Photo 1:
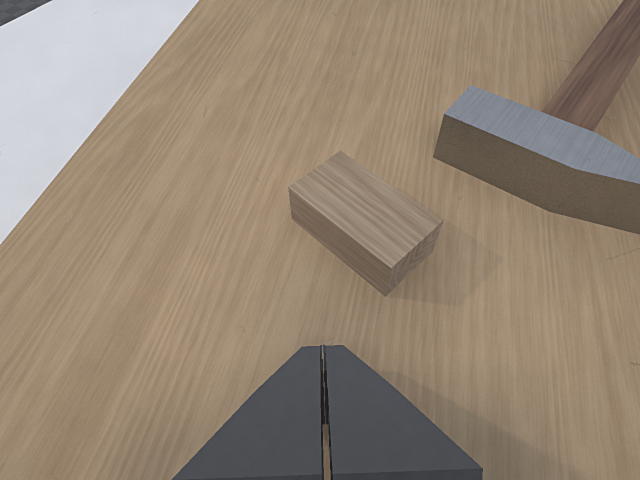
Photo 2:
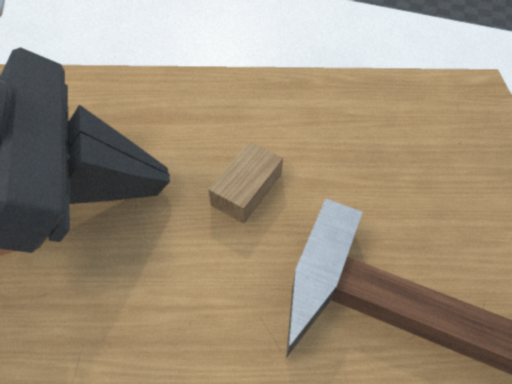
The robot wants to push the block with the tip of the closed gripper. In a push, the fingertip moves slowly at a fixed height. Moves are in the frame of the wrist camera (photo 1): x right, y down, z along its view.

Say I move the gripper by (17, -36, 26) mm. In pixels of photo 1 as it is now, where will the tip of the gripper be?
(371, 244)

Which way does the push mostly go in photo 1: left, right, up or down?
up

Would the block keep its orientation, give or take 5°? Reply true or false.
false

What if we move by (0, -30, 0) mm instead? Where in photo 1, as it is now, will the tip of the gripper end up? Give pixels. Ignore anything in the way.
(323, 267)
